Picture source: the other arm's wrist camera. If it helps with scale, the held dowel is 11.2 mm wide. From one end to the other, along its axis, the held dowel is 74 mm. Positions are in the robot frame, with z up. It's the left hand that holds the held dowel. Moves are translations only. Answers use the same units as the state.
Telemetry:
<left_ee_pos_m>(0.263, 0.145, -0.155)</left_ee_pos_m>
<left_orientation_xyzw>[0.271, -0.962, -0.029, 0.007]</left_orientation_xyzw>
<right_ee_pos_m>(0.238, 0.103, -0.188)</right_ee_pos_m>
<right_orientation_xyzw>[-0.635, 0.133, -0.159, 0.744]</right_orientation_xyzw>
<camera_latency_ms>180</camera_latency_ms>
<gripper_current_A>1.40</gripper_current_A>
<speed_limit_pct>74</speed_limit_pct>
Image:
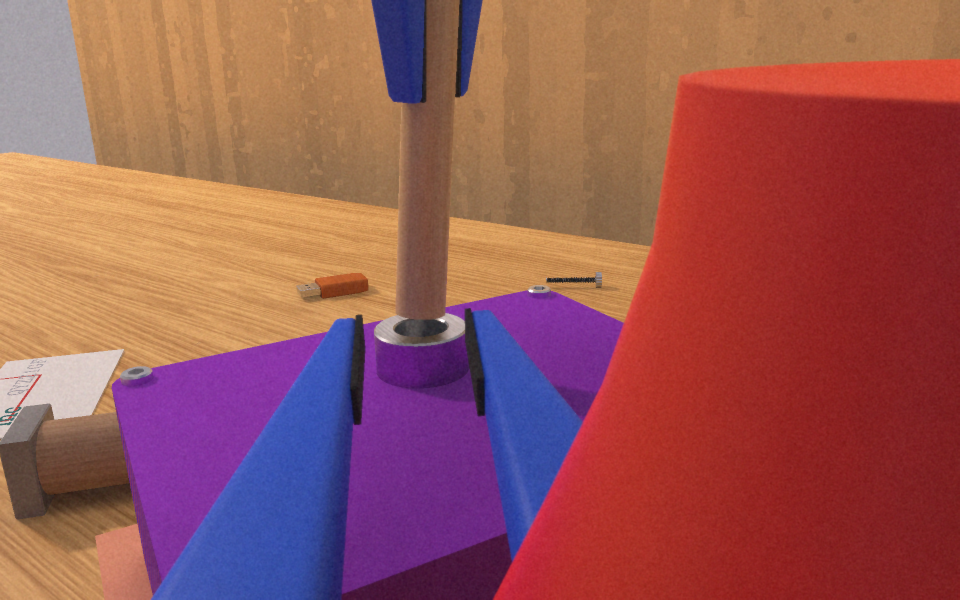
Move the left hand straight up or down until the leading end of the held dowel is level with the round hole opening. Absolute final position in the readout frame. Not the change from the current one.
(0.263, 0.145, -0.158)
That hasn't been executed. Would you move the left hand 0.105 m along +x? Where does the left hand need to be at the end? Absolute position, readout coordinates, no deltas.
(0.368, 0.145, -0.155)
